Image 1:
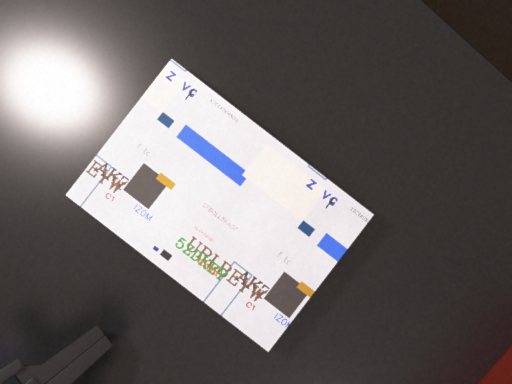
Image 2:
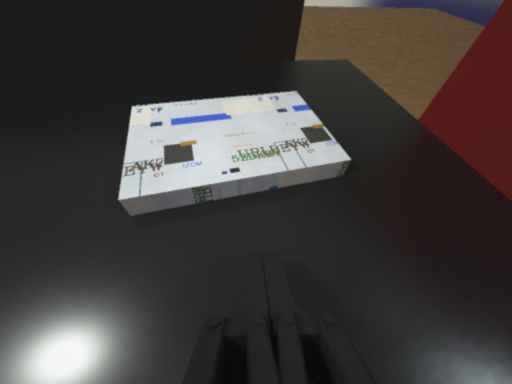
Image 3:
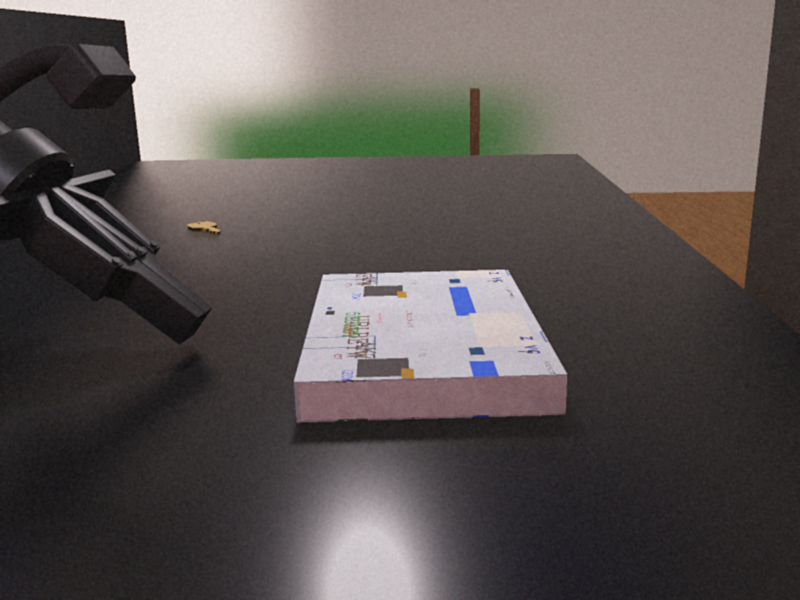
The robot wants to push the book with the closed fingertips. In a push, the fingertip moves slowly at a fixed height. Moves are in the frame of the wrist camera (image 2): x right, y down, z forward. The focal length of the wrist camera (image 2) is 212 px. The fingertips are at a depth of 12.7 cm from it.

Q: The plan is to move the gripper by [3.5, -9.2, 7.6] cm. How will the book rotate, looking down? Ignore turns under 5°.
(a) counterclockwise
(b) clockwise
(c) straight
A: a
